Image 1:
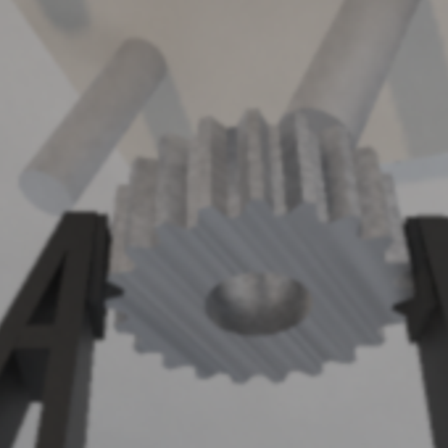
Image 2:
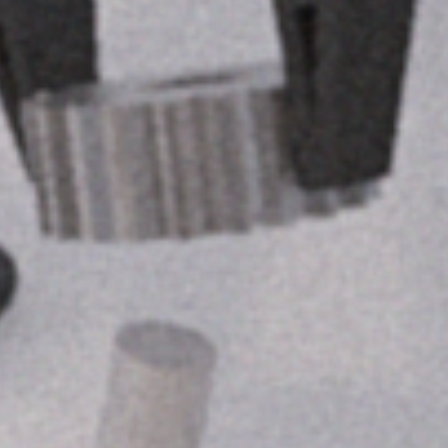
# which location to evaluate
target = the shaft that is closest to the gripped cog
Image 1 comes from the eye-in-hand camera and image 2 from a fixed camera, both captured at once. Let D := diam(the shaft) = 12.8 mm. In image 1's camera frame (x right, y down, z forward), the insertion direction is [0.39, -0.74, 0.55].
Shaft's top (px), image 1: [314, 141]
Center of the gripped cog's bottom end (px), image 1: [253, 219]
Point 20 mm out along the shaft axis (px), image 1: [271, 229]
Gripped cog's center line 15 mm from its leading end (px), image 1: [257, 302]
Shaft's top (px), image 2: [166, 344]
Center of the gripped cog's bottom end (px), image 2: [209, 212]
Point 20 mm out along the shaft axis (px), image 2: [193, 196]
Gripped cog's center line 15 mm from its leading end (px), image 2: [194, 86]
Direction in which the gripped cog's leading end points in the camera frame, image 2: [0.13, 0.99, 0.10]
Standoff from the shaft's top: 19.2 mm
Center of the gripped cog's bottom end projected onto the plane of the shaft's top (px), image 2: [183, 356]
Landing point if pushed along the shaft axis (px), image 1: [295, 135]
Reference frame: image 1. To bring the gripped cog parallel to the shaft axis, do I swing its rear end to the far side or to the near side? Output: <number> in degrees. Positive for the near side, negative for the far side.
-6
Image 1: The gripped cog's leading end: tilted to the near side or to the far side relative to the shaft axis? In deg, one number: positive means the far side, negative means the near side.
+6
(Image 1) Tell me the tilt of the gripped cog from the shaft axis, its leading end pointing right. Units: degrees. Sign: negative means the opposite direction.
-22
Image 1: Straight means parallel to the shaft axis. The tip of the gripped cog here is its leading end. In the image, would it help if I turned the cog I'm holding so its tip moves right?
Yes
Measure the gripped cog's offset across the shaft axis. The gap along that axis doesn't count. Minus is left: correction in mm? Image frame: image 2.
-2.2 mm
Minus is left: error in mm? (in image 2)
2.2 mm
